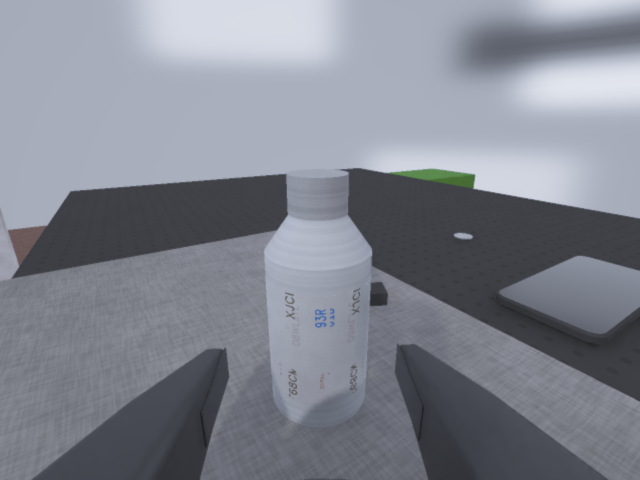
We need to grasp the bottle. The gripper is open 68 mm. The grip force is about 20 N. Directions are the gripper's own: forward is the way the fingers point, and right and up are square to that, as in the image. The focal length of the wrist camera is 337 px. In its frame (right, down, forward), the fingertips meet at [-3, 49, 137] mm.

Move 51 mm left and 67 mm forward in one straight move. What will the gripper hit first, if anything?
The bottle

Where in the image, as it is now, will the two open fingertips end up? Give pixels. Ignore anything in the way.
[166, 288] and [282, 285]

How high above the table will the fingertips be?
51 mm
